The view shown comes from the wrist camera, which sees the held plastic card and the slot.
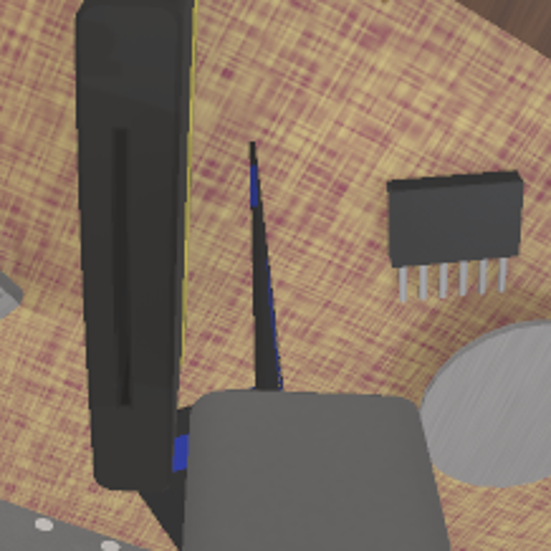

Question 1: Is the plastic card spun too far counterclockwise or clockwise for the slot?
Counterclockwise
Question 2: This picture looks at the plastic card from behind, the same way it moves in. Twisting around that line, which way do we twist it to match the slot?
Clockwise.
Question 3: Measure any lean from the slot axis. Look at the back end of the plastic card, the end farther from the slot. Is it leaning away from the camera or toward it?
Toward it
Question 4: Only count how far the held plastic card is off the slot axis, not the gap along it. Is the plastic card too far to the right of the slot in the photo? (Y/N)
Y
